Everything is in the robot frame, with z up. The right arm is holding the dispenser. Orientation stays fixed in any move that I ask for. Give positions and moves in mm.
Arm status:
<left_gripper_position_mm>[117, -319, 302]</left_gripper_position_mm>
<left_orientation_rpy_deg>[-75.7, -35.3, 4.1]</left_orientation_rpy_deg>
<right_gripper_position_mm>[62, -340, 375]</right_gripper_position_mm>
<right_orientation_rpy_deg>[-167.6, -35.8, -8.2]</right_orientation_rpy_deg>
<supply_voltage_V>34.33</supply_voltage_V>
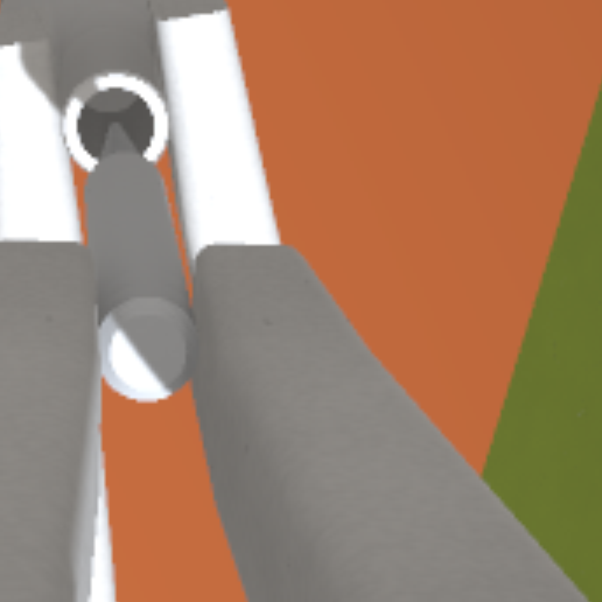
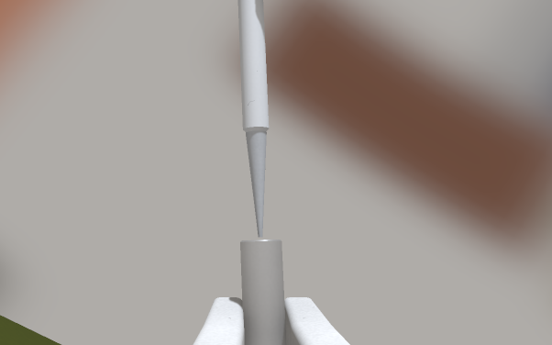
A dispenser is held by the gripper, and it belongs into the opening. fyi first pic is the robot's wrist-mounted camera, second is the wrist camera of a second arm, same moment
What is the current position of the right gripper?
[62, -340, 375]
